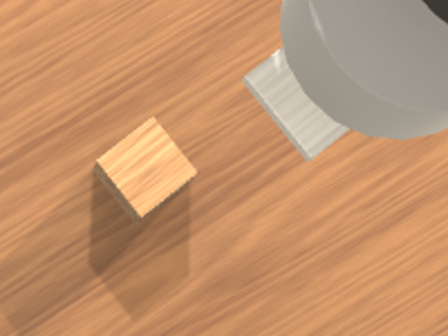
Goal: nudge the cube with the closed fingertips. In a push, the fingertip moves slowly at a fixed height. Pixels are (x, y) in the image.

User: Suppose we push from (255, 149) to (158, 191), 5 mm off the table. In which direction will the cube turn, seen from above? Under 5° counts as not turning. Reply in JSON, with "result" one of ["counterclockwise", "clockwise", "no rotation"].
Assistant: {"result": "clockwise"}
